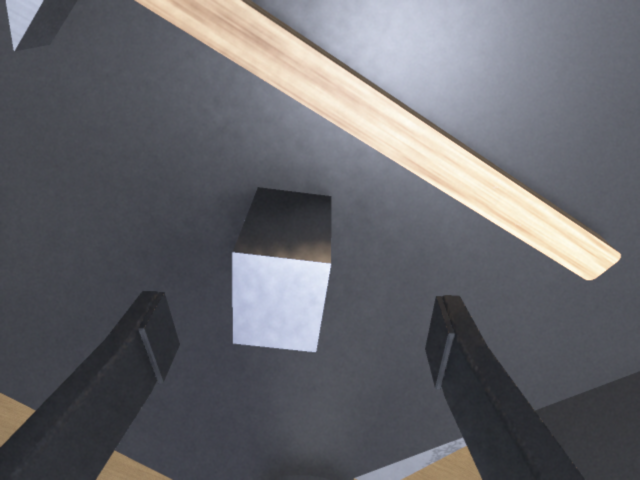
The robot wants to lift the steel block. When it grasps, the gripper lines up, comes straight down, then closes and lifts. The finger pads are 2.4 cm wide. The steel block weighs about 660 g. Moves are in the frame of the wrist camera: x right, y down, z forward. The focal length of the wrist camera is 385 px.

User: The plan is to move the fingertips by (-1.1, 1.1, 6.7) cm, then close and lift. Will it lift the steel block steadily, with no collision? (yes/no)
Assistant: no

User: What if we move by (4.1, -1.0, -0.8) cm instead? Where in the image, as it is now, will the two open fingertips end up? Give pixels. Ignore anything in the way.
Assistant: (296, 290) and (572, 294)

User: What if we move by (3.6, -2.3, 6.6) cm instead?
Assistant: (294, 245) and (463, 247)
